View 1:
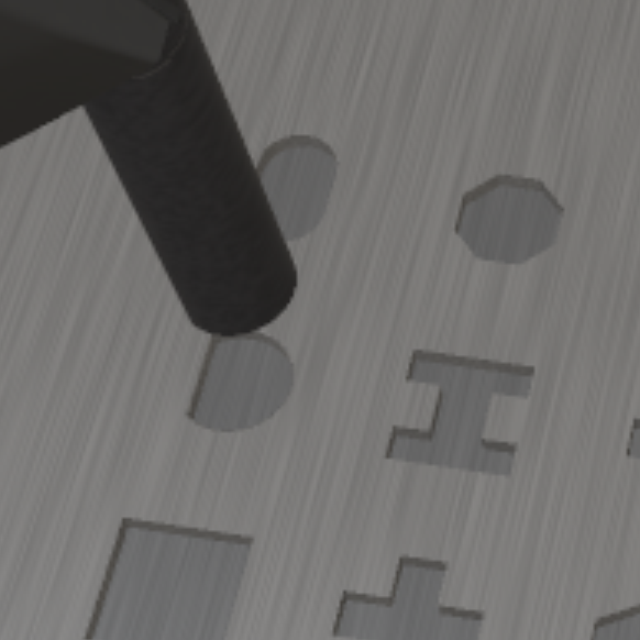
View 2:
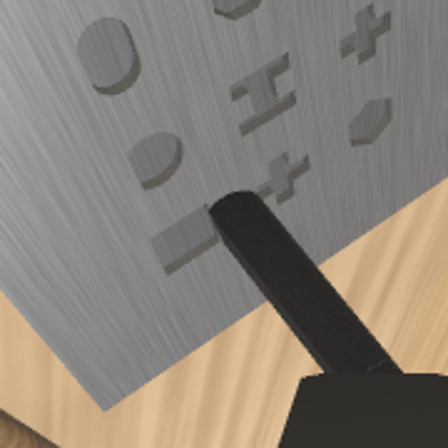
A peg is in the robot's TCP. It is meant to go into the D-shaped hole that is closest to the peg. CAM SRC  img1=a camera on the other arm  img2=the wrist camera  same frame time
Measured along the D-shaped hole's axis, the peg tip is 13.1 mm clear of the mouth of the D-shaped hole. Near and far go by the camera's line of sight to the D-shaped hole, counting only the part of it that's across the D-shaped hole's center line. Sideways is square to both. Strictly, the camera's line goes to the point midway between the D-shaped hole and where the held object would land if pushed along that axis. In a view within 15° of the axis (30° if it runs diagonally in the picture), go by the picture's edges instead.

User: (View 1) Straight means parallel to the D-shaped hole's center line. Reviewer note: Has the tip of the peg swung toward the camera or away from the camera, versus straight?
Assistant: The tip has swung 2° toward the camera.
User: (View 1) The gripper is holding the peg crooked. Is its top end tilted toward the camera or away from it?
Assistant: away
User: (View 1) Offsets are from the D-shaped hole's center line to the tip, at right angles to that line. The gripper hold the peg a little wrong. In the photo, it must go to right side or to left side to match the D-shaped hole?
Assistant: Left side
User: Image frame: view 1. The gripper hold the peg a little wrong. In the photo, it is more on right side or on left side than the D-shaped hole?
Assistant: Right side
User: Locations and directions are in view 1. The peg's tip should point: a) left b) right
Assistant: a
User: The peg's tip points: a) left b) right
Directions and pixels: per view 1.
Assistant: b
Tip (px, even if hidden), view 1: (238, 287)
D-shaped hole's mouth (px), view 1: (233, 378)
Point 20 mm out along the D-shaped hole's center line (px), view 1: (178, 234)
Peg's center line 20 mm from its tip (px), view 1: (159, 116)
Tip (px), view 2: (230, 214)
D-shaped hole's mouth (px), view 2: (154, 162)
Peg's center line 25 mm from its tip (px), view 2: (346, 361)
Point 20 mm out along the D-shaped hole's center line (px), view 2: (246, 265)
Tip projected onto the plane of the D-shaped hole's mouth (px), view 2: (170, 149)
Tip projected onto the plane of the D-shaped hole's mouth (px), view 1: (270, 378)
